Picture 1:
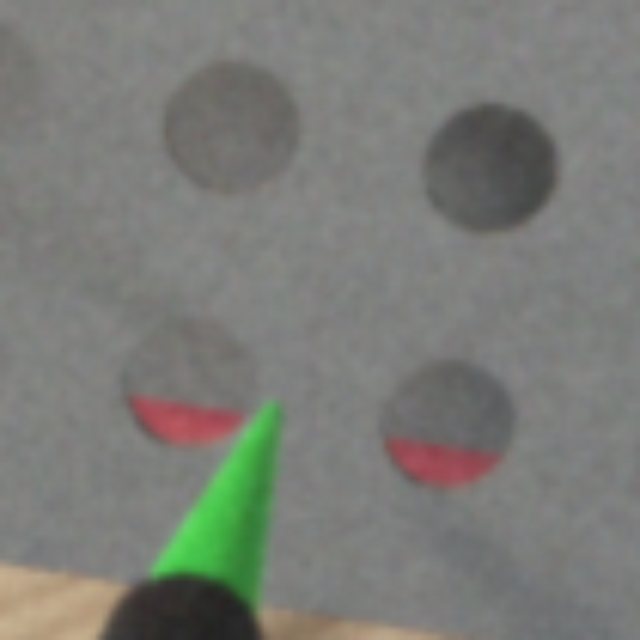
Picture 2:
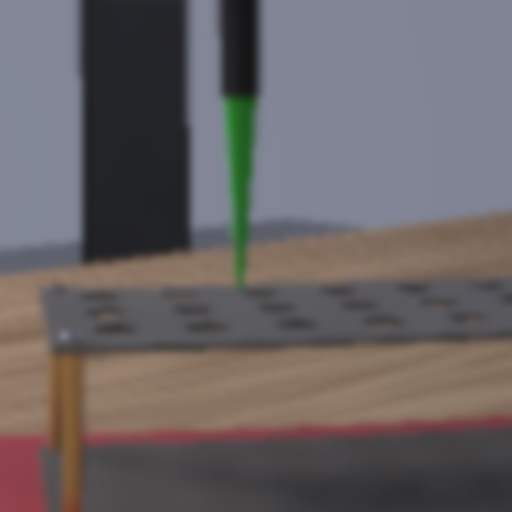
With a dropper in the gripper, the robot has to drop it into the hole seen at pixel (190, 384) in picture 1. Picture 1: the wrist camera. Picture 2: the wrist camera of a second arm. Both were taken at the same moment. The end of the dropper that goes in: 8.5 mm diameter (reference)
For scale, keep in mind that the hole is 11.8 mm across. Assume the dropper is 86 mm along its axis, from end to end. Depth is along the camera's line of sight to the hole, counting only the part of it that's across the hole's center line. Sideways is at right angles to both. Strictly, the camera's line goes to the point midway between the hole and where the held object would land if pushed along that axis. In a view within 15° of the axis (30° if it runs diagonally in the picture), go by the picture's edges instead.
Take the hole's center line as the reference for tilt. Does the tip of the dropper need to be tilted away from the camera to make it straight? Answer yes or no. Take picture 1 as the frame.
no

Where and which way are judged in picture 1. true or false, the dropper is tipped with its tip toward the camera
false

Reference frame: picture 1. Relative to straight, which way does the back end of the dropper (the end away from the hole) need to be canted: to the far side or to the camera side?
Far side

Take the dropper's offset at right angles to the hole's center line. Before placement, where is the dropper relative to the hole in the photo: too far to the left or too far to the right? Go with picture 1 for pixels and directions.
It's too far to the right.

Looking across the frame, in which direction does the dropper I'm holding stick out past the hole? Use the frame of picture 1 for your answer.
To the right.

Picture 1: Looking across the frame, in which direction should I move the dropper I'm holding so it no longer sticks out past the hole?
To the left.

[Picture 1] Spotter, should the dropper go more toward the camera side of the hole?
No

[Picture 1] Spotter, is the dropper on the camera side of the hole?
Yes

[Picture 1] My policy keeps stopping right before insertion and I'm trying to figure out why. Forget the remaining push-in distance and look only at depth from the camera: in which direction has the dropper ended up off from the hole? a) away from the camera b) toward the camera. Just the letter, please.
b
